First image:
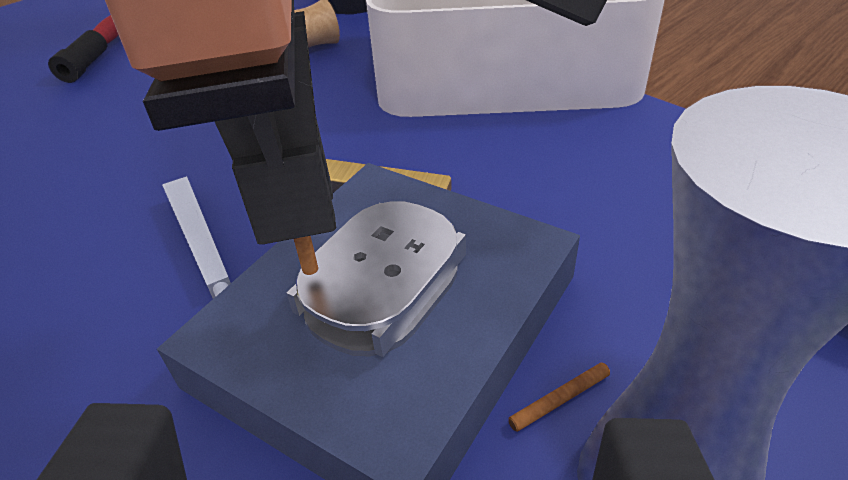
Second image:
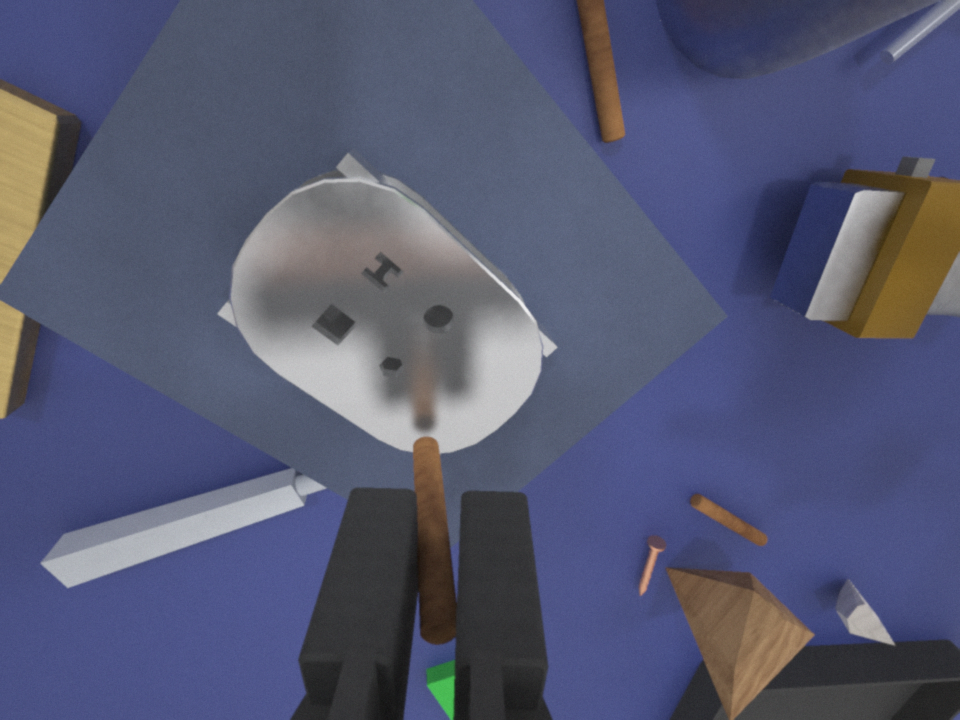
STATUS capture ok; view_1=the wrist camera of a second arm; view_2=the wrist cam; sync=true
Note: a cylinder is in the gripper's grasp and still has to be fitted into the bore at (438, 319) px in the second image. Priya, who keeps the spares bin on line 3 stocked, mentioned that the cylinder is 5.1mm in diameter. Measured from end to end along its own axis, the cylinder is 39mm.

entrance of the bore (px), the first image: (392, 270)
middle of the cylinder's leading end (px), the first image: (310, 270)
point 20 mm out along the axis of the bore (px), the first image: (386, 223)
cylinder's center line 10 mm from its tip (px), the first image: (304, 247)
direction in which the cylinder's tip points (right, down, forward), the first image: [0.04, 0.72, 0.69]
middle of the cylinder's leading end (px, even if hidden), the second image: (425, 445)
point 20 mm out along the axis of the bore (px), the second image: (446, 373)
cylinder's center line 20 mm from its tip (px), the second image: (431, 521)
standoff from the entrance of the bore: 3.6 mm
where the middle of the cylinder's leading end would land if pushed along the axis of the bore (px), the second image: (425, 434)
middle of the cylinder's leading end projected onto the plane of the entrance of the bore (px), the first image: (312, 277)
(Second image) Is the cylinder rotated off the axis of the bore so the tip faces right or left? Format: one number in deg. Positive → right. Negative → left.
-1
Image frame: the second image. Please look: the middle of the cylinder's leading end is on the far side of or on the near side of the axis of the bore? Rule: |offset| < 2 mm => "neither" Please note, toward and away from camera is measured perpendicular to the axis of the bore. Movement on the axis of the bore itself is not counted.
far side
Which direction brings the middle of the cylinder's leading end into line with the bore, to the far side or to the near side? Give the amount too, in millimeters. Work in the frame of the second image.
25.3 mm to the near side
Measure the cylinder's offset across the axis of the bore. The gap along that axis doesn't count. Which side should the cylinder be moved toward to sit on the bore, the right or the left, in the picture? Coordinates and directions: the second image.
right
